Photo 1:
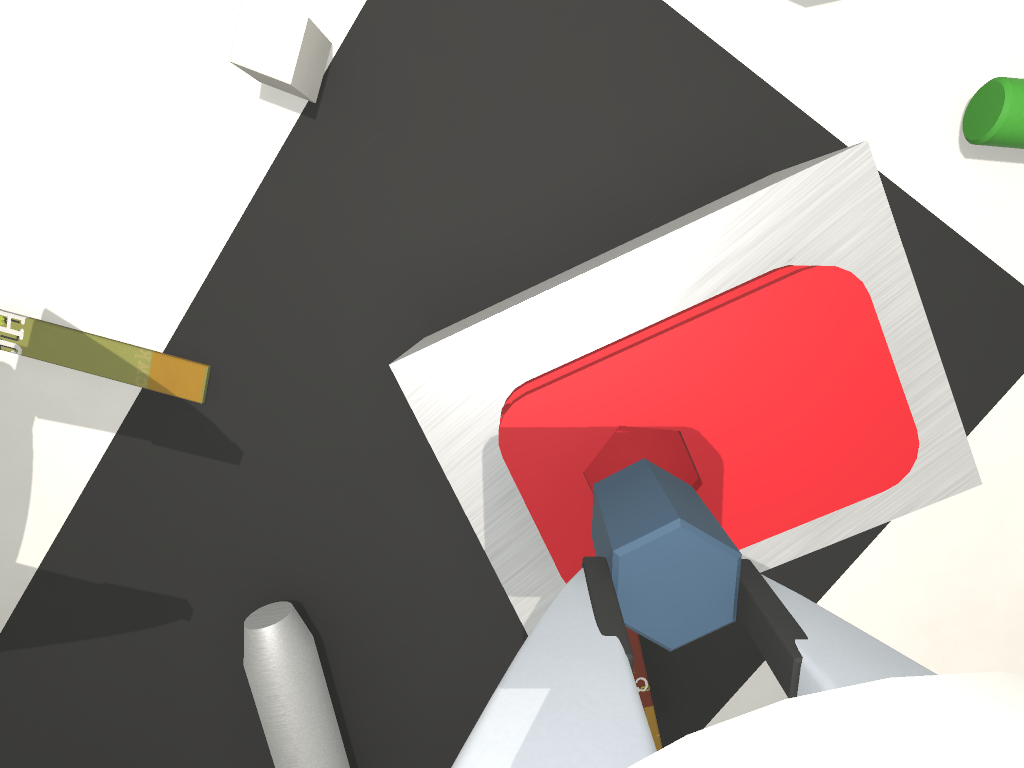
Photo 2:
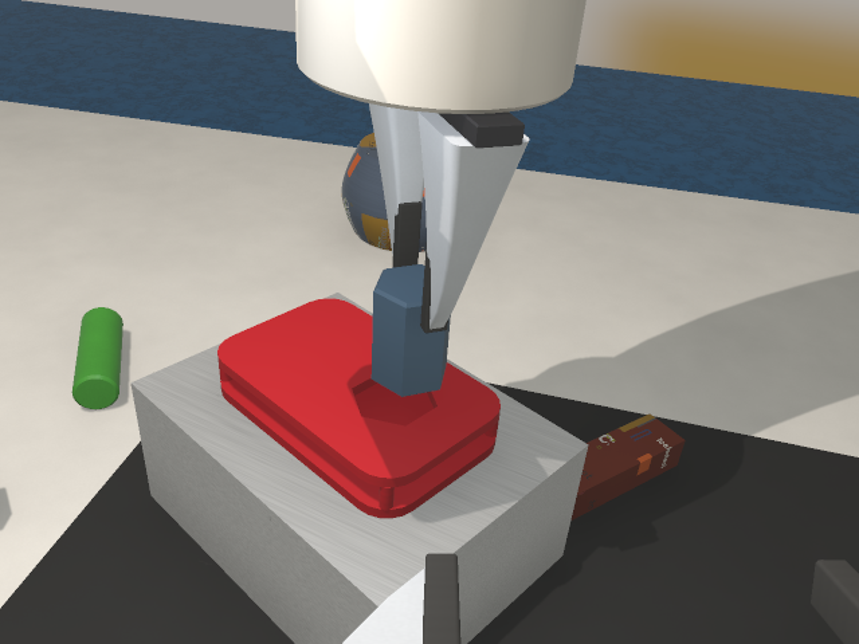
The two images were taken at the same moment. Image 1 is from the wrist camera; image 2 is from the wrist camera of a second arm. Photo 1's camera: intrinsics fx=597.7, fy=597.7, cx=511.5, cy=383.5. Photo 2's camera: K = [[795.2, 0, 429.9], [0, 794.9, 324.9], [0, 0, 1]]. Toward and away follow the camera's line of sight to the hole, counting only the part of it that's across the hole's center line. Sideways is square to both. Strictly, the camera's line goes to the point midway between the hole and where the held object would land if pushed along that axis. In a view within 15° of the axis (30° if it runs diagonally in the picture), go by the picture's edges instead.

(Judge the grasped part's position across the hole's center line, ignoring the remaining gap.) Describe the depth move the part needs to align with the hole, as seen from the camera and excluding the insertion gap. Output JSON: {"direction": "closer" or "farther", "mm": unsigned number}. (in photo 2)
{"direction": "farther", "mm": 1}
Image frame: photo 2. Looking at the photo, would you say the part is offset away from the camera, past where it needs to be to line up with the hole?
No
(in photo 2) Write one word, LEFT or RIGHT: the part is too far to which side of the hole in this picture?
RIGHT
